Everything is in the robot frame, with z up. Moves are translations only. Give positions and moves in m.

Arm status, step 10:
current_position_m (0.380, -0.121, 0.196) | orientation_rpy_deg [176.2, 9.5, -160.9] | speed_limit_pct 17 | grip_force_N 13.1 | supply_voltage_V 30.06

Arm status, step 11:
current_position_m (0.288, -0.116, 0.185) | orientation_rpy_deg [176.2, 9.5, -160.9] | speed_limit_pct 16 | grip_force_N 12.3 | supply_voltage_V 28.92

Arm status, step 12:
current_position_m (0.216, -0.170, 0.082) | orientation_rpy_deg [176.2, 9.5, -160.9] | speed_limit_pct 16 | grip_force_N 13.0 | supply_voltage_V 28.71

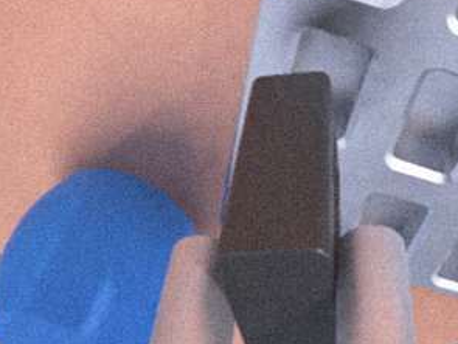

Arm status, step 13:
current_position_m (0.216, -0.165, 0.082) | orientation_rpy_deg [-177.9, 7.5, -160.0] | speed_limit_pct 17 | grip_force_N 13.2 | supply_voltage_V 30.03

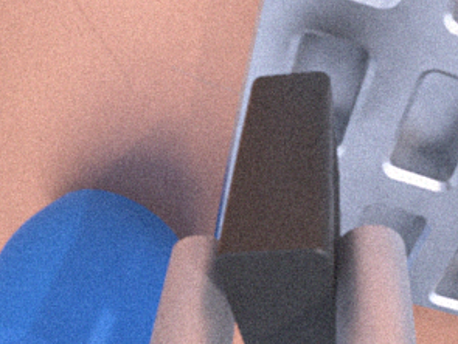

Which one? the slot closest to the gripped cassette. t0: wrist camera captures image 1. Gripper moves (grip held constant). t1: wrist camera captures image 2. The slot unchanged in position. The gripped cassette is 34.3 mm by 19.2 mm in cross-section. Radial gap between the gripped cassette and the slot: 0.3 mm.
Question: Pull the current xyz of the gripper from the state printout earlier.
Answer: (0.216, -0.165, 0.082)
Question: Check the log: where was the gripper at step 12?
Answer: (0.216, -0.170, 0.082)
